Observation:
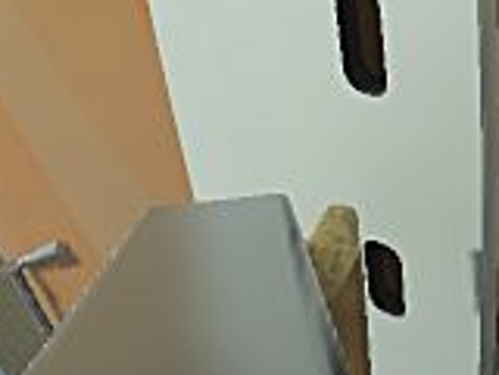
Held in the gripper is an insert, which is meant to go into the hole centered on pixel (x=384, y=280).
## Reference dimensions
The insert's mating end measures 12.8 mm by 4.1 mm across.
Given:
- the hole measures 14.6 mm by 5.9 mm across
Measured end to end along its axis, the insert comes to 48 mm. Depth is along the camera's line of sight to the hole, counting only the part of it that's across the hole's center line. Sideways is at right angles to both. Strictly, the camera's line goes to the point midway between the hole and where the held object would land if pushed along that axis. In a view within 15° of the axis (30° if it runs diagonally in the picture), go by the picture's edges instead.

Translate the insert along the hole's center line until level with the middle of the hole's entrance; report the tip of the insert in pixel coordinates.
x=381, y=206

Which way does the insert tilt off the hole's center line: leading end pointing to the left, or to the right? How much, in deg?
left, 15°

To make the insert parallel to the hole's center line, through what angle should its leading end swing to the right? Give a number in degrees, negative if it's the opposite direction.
15

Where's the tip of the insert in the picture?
x=345, y=241

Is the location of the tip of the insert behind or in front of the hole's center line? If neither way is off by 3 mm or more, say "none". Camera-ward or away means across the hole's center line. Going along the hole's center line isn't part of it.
in front

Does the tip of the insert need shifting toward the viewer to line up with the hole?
no

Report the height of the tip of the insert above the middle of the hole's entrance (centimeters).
0.8 cm

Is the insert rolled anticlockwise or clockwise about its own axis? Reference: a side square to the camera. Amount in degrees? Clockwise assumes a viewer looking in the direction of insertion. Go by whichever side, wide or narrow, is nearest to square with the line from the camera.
anticlockwise, 23°

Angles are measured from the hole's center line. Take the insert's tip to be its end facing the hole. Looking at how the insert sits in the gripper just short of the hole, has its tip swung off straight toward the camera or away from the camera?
Its tip has swung 13° away from the camera.

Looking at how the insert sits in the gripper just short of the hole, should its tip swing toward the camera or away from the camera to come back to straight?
Its tip should swing 13° toward the camera.

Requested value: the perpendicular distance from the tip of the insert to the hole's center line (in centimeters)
1.5 cm

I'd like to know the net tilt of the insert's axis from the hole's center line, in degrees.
20°
